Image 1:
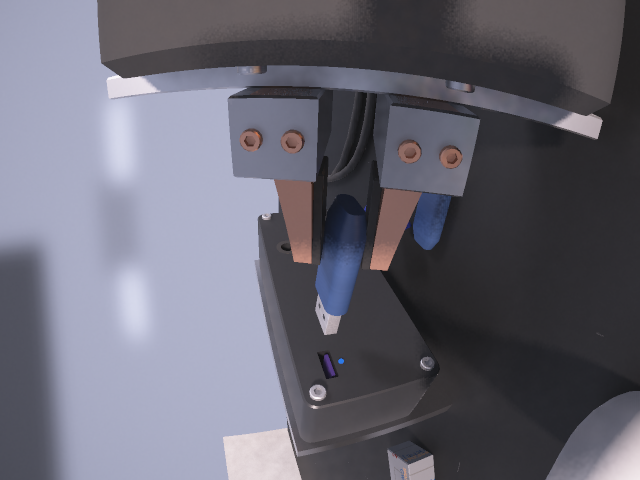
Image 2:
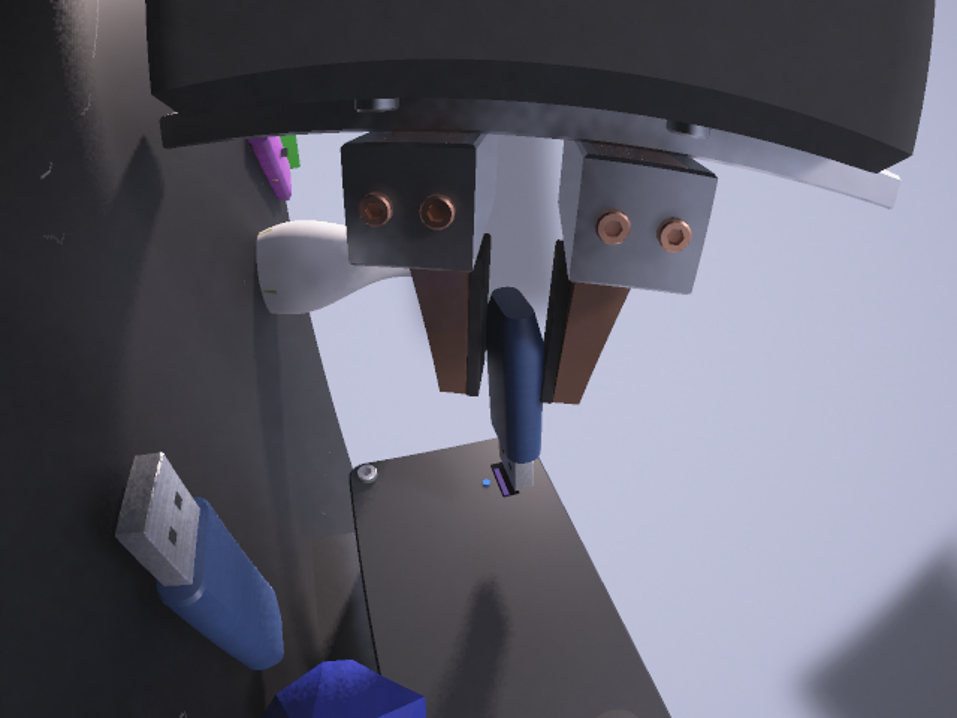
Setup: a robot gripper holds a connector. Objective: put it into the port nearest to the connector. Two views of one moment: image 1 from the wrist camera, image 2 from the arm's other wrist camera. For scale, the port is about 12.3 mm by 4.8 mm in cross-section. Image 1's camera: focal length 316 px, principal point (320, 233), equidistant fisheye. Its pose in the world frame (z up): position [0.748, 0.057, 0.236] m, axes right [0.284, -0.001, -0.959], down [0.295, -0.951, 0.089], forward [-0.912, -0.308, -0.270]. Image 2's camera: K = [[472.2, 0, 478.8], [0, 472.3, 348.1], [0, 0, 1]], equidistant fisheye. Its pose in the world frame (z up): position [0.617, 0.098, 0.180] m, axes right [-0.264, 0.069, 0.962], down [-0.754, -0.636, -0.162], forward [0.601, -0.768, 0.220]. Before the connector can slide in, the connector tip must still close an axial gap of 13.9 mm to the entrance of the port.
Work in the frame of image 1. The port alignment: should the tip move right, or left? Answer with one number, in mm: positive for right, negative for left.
3.1

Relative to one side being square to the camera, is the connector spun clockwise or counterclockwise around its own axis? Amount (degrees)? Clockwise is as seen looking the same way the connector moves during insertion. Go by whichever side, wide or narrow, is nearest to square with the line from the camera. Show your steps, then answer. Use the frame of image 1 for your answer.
Across its tip, its midline runs from (319, 322) to (331, 320)
Square to the camera, that would run from (319, 320) to (331, 322)
So it's rolled about 26° counterclockwise
So: 26° counterclockwise

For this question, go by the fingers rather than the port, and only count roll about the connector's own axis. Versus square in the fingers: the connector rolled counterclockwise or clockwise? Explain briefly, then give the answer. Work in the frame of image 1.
Across its tip, its midline runs from (319, 322) to (331, 320)
Square in the fingers, that would run from (319, 320) to (331, 322)
So it's rolled about 23° counterclockwise
So: counterclockwise

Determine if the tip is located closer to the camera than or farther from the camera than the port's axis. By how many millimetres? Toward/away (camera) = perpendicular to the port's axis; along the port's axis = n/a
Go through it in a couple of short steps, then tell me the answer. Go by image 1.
Image 1: tip at (325, 321), port at (327, 364)
Image 2: tip at (515, 470), port at (504, 478)
Let g be the gap along the axis, d the offset away from image 1's camera, and s the offset to the right in image 1
s ≈ -3.1 mm
In image 1 it looks 14.7 mm out along the axis: 0.55 g + 0.84 d + 0.02 s = 14.7
In image 2 it looks 2.0 mm out along the axis: 0.64 g - 0.77 d + 0.05 s = 2.0
Solving: g = 13.7 mm, d = 8.6 mm
So: 8.6 mm farther

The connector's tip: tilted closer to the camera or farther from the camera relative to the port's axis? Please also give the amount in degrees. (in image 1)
1° closer

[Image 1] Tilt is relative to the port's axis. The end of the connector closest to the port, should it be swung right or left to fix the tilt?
It should be swung right.

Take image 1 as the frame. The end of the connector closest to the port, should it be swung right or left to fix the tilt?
It should be swung right.
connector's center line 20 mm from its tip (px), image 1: (334, 279)
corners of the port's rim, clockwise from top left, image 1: (316, 352), (329, 349), (339, 376), (326, 379)
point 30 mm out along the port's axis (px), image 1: (337, 309)
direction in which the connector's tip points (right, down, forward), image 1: [-0.13, 0.83, 0.54]
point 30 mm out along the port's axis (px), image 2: (508, 396)
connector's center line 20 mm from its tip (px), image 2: (514, 410)
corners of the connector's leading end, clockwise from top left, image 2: (499, 455), (516, 451), (533, 486), (514, 492)
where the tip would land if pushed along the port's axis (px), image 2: (513, 504)
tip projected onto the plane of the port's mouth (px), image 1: (322, 344)

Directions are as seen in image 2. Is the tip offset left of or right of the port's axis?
right

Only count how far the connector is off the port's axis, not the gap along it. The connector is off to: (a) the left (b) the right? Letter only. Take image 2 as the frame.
b
